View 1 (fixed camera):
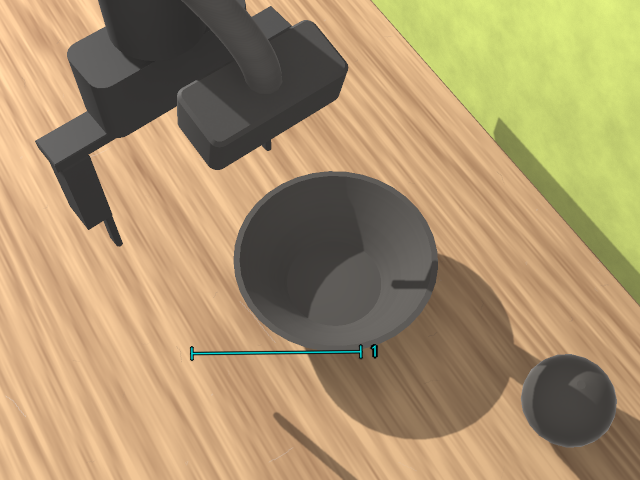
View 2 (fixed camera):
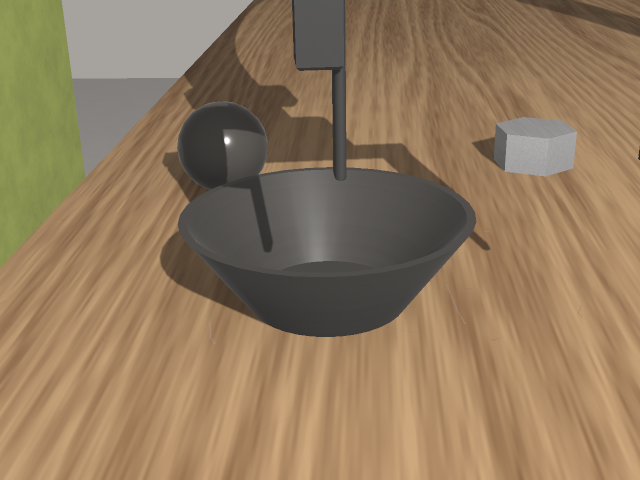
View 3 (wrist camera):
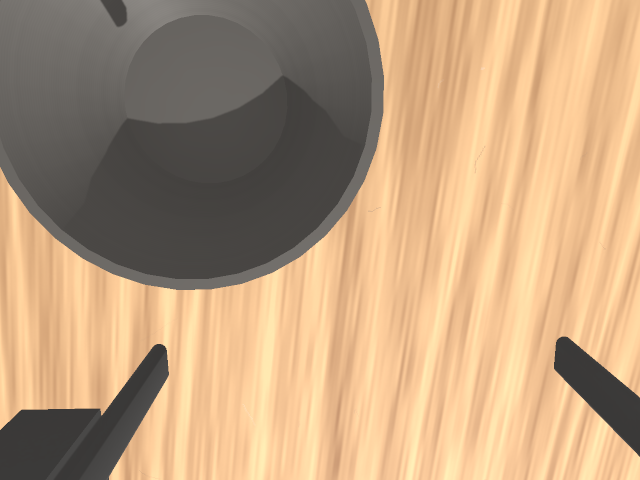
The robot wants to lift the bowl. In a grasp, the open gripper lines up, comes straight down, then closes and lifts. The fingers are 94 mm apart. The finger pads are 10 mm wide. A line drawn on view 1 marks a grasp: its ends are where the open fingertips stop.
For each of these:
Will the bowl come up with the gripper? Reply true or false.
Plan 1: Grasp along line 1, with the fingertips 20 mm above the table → false
